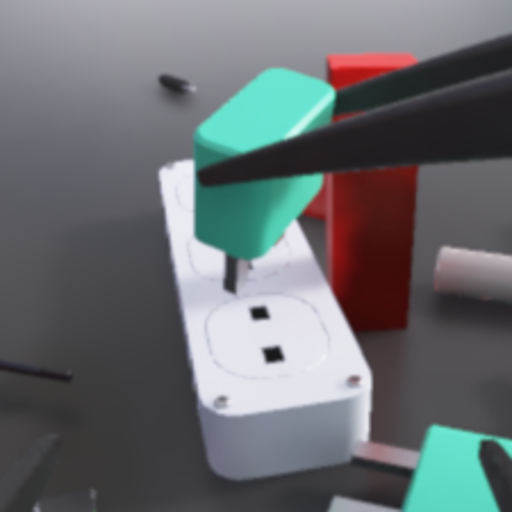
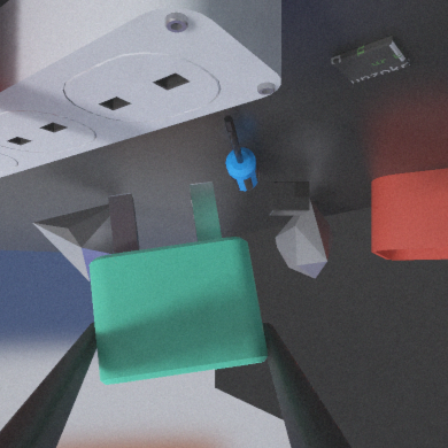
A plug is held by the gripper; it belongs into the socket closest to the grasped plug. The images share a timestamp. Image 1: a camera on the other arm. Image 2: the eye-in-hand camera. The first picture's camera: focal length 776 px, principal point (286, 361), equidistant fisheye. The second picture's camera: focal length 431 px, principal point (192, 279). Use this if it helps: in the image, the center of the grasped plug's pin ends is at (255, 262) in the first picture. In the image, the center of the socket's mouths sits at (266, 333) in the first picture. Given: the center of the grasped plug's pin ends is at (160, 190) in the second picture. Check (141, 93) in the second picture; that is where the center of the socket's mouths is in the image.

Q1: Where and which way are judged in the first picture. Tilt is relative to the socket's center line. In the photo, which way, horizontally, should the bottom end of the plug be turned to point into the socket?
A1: Right
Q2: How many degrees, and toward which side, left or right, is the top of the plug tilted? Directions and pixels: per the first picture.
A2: 6 degrees, right
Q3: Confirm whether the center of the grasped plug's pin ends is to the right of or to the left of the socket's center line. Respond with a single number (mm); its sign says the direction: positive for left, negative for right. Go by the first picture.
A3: 2.0
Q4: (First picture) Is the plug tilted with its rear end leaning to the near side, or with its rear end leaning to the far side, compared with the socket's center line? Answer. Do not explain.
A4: Near side
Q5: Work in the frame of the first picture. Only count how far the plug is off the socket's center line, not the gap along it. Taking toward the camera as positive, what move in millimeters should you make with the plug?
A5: -5.4 mm
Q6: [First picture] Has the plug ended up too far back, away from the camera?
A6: No
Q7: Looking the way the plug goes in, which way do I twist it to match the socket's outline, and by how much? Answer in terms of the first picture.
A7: Counterclockwise, 38°
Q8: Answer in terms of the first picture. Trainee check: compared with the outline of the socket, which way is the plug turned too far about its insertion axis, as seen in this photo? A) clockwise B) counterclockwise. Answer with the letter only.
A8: A
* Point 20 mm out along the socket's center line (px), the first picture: (263, 274)
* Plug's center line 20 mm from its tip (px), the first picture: (259, 205)
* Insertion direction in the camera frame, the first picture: [0.03, 0.80, 0.60]
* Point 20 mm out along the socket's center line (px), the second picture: (140, 165)
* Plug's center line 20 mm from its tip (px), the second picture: (170, 260)
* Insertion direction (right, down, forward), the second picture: [0.01, -1.00, 0.02]
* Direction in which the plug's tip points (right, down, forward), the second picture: [-0.14, -0.97, 0.22]
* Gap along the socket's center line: 27.1 mm
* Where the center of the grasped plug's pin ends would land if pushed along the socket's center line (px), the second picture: (161, 92)
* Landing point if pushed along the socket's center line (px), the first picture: (259, 343)
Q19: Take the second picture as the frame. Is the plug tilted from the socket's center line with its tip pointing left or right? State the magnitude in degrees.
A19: 7° left
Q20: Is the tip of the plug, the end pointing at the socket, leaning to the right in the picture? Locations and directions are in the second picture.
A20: No
